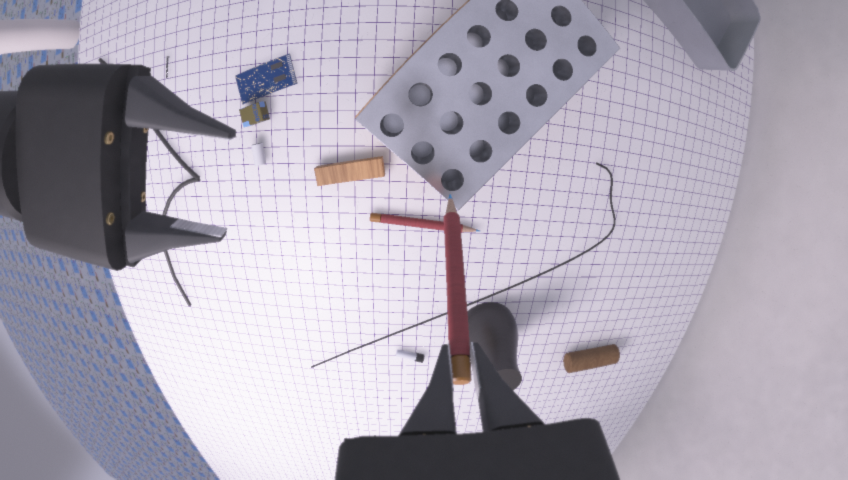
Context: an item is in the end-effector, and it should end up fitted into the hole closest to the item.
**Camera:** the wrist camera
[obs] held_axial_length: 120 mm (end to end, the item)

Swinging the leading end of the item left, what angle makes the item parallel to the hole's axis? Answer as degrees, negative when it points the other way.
+2
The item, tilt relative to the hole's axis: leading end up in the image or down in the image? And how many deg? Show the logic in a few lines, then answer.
Leading end at (450, 194)
50 mm back along its center line: (454, 256)
If it were straight, that would be at (460, 221)
The difference has a component of 39.1 px down in the image
At about 1.76 px/mm, that's 39.1 / 1.76 = 22.2 mm
Its rear end leans asin(22.2 / 50) = 26° that way, so its leading end points up in the image
So: 26 degrees up
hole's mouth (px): (452, 180)
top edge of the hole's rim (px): (452, 168)
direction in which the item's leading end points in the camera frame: [0.01, -0.76, 0.65]
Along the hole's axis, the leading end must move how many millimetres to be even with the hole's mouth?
Unclear from nearly end-on: about 26 to 53 mm. A side view would settle it.
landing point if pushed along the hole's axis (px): (445, 181)
